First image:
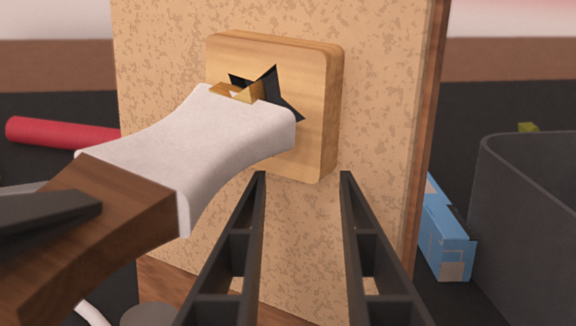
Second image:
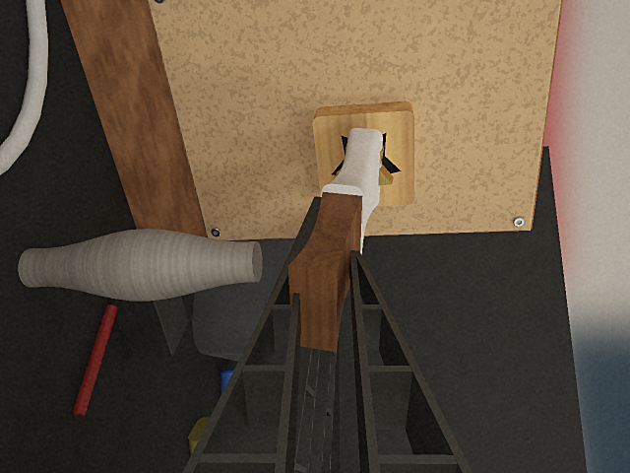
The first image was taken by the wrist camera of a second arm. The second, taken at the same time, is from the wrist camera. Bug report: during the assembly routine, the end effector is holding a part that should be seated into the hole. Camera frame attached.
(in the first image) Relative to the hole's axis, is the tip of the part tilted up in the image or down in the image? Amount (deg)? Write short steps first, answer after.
Tip at (256, 107)
50 mm back along its center line: (124, 197)
If it were straight, that would be at (118, 167)
The difference has a component of 29.6 px down in the image
At about 4.91 px/mm, that's 29.6 / 4.91 = 6.0 mm
Its tail end leans asin(6.0 / 50) = 7° that way, so its tip points up in the image
Answer: Up, 7°
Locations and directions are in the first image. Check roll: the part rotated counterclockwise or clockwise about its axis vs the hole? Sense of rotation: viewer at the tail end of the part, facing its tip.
Clockwise
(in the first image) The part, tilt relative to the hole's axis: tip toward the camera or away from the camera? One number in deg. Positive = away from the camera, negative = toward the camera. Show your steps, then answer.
Tip at (256, 107)
50 mm back along its center line: (124, 197)
If it were straight, that would be at (118, 167)
The difference has a component of 9.4 px away from the camera
At about 3.11 px/mm, that's 9.4 / 3.11 = 3.0 mm
Its tail end leans asin(3.0 / 50) = 3° that way, so its tip points toward the camera
Answer: -3
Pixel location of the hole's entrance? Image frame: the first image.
(261, 108)
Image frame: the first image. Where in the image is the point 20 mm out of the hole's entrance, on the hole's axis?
(216, 128)
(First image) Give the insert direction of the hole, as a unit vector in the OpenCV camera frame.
[0.51, -0.31, 0.80]
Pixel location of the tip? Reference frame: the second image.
(366, 161)
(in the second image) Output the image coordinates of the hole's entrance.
(365, 162)
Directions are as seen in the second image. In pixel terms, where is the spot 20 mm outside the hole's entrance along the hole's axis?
(363, 186)
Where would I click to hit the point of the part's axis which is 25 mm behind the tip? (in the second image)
(355, 193)
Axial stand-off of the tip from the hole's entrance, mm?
1.2 mm
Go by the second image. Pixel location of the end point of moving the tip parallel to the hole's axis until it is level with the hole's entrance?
(366, 160)
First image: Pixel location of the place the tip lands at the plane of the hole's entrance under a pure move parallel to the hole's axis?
(259, 106)
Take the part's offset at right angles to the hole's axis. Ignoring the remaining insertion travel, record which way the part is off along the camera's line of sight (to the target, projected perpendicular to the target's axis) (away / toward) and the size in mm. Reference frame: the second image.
Toward, 0.8 mm
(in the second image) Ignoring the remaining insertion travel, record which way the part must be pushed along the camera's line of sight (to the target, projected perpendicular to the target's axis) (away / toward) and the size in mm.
Away, 0.8 mm
